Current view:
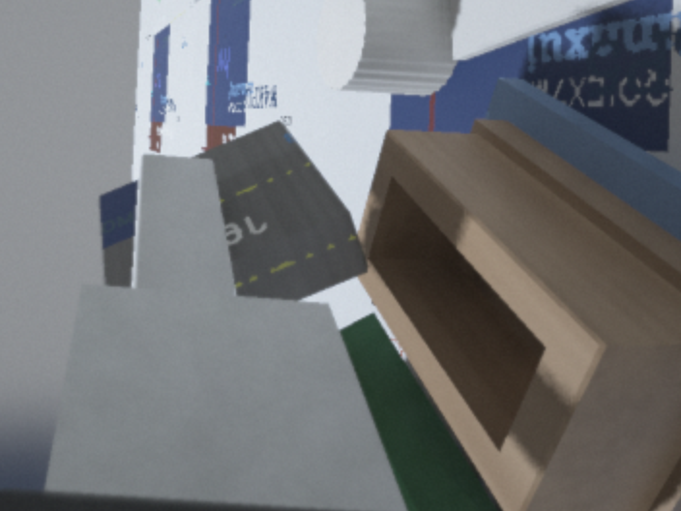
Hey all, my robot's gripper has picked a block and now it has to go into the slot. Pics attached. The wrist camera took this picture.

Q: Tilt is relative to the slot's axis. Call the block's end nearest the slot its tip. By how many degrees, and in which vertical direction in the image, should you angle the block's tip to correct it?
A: 23° down
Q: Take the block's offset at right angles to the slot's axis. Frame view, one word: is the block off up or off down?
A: up
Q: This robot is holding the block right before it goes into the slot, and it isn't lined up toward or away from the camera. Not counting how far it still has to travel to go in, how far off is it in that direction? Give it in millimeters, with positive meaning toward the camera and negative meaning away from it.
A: -13 mm
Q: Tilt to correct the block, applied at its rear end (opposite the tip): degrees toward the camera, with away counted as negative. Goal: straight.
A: 17°
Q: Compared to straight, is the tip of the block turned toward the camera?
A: Yes
